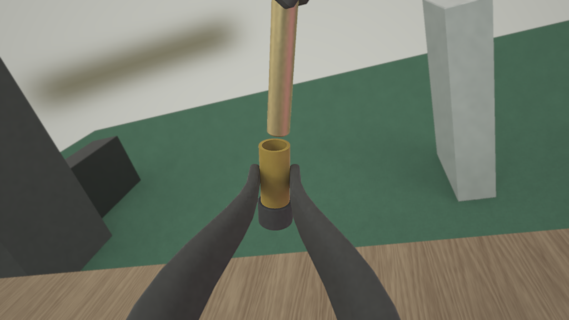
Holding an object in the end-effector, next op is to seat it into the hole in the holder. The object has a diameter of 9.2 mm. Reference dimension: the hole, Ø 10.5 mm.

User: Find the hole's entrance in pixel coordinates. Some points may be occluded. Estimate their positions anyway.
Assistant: (274, 145)

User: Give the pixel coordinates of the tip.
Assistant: (278, 133)

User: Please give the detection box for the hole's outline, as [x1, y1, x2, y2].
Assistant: [261, 139, 286, 150]

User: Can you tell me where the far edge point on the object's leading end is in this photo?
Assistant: (278, 129)

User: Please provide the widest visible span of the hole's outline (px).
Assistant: 25 px

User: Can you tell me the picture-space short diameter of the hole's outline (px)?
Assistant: 11 px

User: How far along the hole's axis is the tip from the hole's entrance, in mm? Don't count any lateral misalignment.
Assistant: 6 mm

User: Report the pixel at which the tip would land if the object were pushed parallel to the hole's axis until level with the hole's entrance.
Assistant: (278, 145)
